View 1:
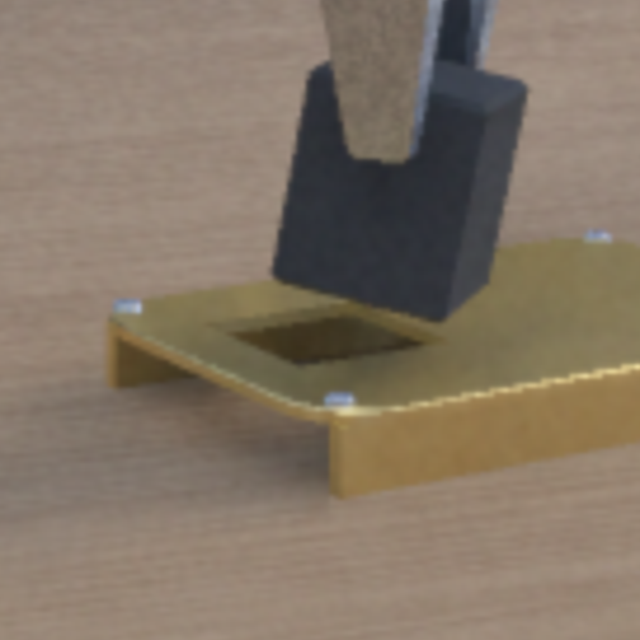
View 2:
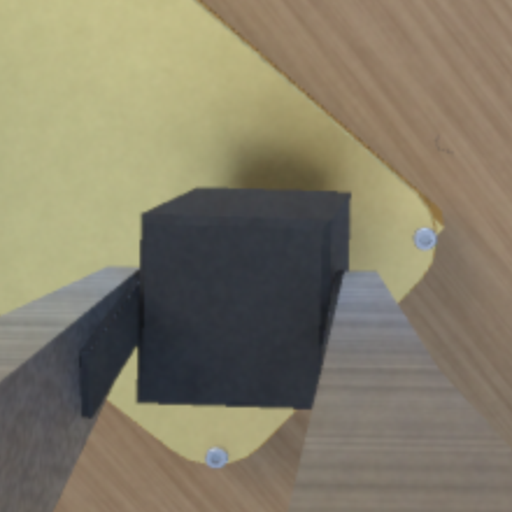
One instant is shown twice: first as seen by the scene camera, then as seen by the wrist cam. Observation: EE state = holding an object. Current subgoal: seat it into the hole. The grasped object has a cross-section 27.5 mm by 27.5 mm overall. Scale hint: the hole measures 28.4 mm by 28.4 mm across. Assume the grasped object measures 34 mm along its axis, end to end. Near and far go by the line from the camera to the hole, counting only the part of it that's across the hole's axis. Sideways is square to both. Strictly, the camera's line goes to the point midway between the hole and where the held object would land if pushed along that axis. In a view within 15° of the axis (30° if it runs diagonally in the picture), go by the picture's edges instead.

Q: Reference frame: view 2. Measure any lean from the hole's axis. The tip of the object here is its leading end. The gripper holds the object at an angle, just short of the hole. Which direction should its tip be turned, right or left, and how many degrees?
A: Left, 6 degrees
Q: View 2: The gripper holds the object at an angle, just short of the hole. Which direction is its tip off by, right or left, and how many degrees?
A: Right, 6 degrees
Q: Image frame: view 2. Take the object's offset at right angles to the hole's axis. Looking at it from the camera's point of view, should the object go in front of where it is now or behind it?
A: behind
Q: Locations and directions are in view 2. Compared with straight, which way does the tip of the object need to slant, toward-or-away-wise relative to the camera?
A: Toward the camera
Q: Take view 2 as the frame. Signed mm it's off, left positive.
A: -5 mm
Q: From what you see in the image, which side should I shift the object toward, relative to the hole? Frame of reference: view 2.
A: The left
